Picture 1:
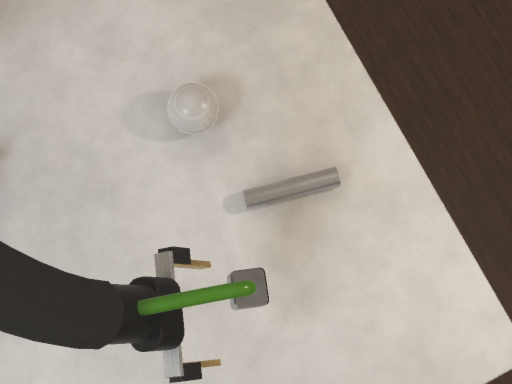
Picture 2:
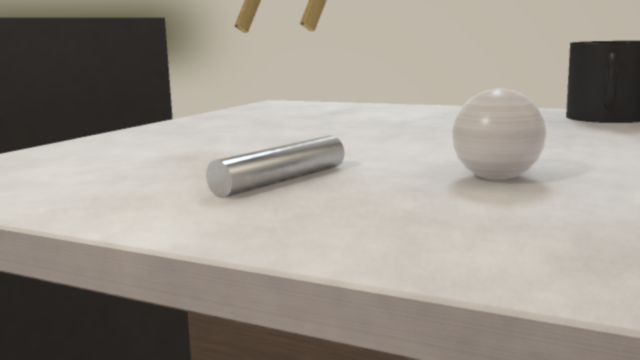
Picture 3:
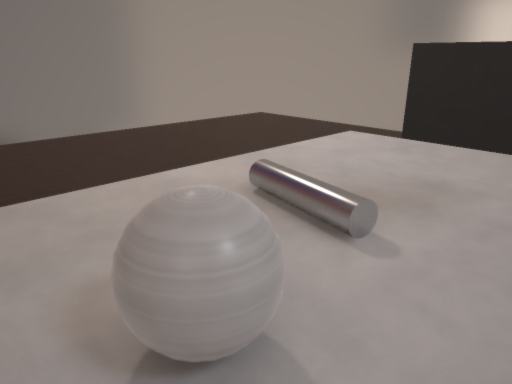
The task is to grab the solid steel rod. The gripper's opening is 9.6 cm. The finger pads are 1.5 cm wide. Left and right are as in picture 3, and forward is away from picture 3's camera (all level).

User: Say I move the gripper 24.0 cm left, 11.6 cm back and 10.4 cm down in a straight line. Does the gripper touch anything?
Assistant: Yes.
